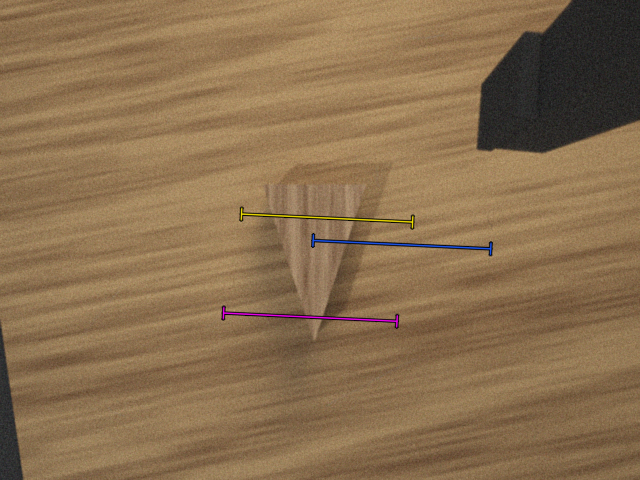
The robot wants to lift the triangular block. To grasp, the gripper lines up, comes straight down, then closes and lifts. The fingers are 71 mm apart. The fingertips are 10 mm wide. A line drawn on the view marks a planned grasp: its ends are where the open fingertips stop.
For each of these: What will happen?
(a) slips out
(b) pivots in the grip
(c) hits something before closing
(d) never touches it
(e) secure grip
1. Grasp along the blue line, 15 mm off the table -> c
